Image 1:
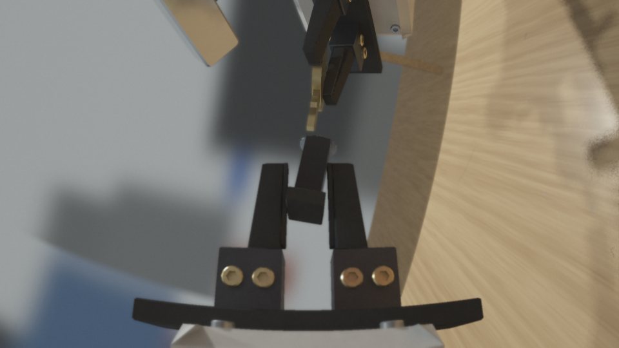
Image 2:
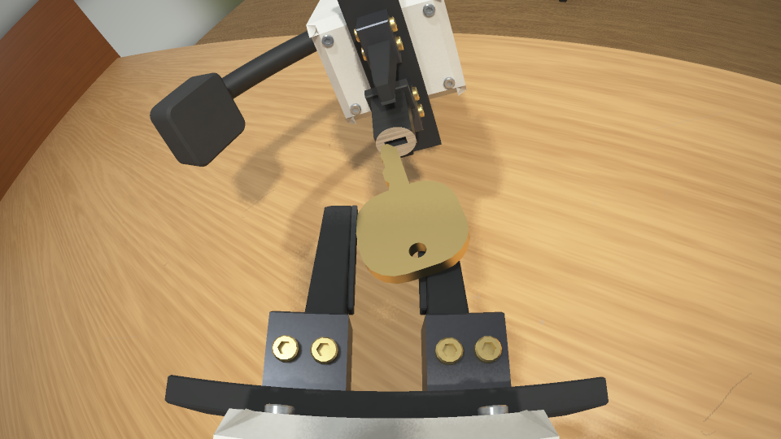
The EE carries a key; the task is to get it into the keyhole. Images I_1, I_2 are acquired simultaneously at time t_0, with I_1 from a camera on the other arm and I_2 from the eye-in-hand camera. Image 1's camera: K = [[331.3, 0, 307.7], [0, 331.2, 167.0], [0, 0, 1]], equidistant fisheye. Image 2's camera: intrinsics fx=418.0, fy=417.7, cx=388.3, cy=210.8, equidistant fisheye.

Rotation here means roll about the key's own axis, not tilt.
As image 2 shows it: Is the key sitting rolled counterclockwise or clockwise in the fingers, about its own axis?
Counterclockwise
